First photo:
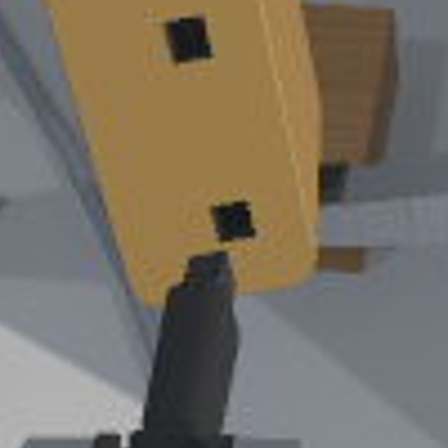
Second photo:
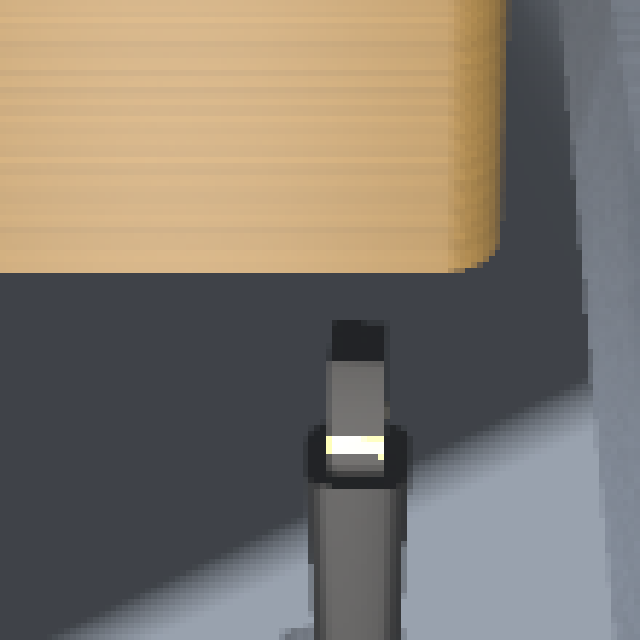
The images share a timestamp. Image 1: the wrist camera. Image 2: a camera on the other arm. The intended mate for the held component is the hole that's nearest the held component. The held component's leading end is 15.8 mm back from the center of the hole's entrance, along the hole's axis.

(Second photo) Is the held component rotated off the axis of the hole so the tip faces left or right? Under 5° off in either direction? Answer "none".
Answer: none
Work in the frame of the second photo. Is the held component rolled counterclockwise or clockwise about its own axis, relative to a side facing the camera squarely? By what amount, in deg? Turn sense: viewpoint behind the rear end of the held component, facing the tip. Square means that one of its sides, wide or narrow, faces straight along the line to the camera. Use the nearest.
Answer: Hard to tell from this view: somewhere between 13° clockwise and 22° counterclockwise. A closer look or another angle would help.
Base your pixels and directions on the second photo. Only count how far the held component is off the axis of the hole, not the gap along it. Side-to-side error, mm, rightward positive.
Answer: -1 mm
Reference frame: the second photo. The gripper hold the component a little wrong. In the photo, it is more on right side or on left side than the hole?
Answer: Left side
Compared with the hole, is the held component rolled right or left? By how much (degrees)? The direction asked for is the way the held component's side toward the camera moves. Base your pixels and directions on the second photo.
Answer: Hard to tell from this view: somewhere between 11° left and 20° right. A closer look or another angle would help.
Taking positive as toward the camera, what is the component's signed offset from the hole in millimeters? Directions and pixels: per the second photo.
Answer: -1 mm
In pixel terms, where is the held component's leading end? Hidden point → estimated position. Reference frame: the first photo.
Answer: [212, 270]
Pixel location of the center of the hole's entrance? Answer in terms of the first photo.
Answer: [232, 221]
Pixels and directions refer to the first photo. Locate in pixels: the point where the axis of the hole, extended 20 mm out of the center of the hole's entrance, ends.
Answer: [220, 293]
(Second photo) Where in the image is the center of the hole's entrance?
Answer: [367, 186]
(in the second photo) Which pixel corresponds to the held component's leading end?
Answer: [357, 340]
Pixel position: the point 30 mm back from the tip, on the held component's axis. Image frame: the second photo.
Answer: [358, 606]
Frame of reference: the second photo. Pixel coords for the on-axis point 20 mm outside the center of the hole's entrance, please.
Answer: [370, 391]
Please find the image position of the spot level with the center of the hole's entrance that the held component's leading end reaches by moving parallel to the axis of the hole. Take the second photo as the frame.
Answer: [355, 177]
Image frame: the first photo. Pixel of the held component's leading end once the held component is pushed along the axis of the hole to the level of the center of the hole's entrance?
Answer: [223, 215]
